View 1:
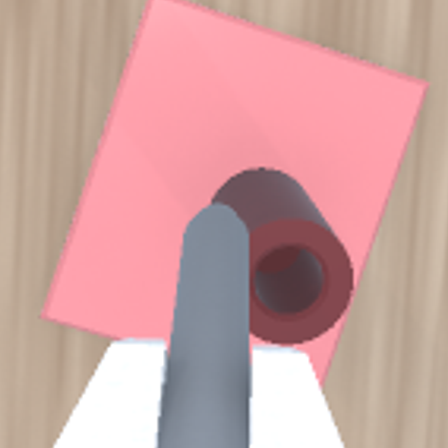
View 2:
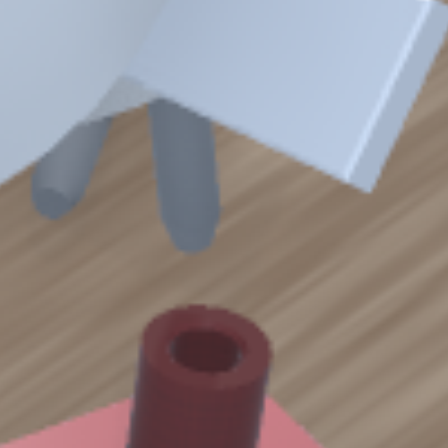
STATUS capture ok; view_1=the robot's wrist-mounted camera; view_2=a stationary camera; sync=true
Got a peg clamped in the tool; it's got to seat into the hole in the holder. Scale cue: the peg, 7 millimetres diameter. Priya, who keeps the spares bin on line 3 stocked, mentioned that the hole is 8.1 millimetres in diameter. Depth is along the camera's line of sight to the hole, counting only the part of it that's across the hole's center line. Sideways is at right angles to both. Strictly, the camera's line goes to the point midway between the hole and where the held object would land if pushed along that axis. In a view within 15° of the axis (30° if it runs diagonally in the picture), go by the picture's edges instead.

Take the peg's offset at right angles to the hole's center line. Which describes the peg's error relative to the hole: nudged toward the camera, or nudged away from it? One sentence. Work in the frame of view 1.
It's nudged toward the camera.
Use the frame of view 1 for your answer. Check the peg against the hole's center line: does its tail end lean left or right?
Left
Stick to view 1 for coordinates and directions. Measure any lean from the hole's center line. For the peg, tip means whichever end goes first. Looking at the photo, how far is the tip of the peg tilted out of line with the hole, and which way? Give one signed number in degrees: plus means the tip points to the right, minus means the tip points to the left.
9°
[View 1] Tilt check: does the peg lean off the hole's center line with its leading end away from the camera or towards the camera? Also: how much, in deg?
Towards, 7°
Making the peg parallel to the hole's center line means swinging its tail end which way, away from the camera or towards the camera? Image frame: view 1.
Towards
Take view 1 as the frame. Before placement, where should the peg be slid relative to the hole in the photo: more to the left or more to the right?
It should be slid more to the right.
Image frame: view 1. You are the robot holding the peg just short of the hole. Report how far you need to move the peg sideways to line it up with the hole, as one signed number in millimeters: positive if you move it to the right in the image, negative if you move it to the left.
+5 mm
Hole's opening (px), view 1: (289, 282)
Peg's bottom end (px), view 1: (217, 223)
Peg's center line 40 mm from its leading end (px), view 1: (203, 433)
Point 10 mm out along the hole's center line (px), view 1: (302, 309)
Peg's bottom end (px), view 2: (192, 239)
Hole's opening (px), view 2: (206, 346)
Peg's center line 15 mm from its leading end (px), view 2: (182, 141)
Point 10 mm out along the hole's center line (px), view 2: (216, 278)
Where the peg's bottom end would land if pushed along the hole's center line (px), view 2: (187, 278)
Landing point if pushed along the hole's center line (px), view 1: (213, 211)
